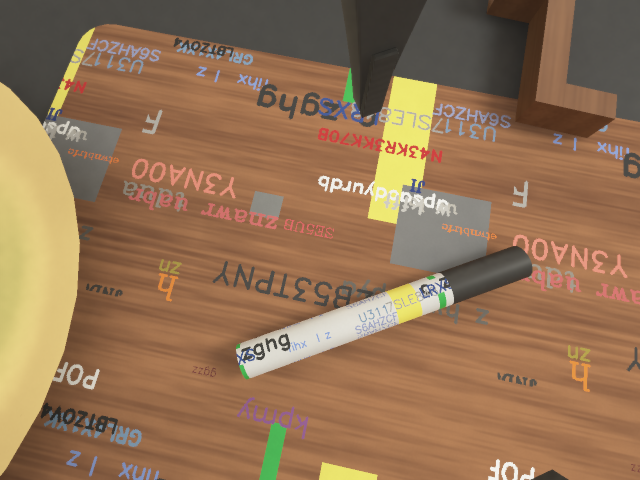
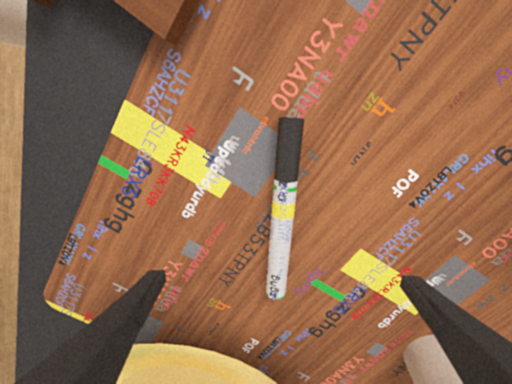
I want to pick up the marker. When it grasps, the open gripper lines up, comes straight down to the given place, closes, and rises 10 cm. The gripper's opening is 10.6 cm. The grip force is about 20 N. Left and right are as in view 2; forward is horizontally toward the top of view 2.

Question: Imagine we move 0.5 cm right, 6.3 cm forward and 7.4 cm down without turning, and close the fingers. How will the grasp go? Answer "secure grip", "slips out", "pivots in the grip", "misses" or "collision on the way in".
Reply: secure grip
